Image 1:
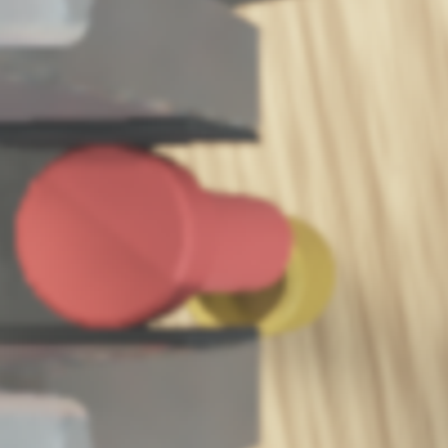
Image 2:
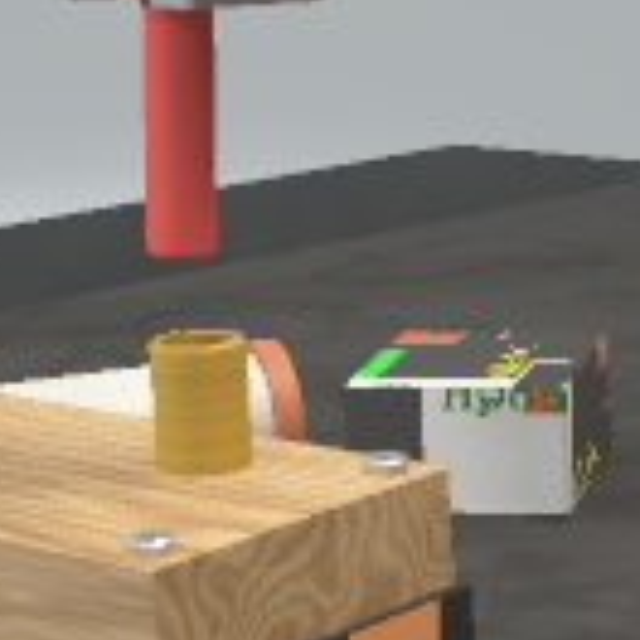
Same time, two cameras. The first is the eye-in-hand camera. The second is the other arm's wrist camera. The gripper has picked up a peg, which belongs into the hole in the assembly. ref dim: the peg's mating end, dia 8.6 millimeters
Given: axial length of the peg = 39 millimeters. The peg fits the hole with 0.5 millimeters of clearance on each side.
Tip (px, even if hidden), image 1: (248, 241)
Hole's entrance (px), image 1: (238, 277)
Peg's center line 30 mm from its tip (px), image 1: (140, 236)
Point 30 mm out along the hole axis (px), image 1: (149, 287)
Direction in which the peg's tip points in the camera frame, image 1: [0.31, 0.00, 0.95]
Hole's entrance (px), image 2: (197, 339)
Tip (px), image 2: (182, 252)
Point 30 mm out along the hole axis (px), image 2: (181, 99)
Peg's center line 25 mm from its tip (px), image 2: (178, 46)
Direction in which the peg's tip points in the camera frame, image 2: [0.01, 0.97, 0.25]
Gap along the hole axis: 11.9 mm
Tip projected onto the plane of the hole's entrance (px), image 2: (188, 348)
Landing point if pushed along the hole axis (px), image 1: (279, 240)
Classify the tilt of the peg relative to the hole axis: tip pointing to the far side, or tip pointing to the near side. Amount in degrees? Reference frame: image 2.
0.0°
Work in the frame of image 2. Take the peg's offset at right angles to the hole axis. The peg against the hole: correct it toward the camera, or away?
away
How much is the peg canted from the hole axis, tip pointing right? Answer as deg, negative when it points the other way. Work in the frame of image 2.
-2.6
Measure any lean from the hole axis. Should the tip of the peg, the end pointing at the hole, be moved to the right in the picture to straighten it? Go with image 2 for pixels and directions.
Yes
